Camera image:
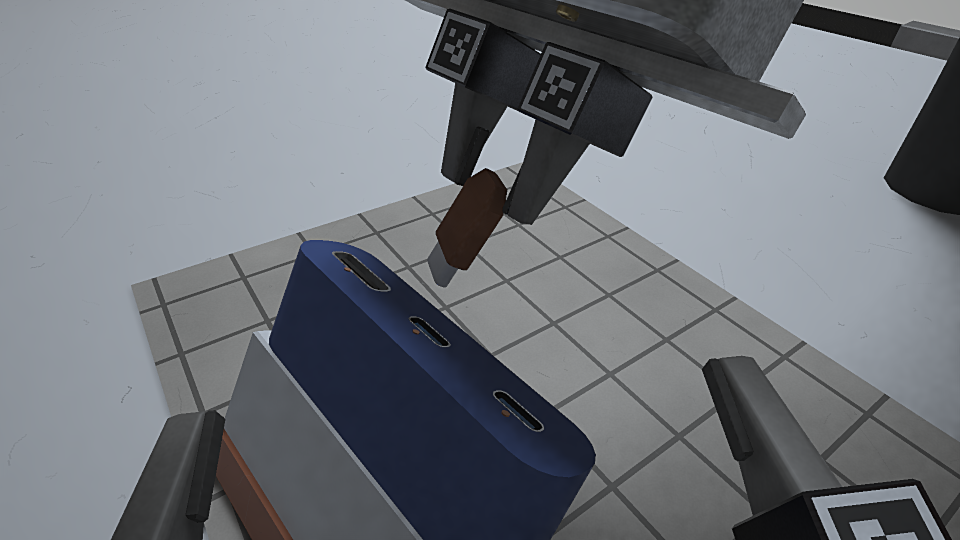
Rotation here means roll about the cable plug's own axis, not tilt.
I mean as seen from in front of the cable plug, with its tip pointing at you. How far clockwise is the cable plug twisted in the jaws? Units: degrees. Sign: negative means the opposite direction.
-24
